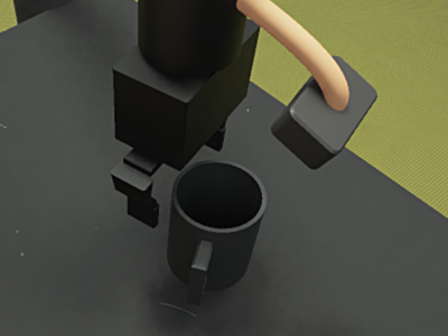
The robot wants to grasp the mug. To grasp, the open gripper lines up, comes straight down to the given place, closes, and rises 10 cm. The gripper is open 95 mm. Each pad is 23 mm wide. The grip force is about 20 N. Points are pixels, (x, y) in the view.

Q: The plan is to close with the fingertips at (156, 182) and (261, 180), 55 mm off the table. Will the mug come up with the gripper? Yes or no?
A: No
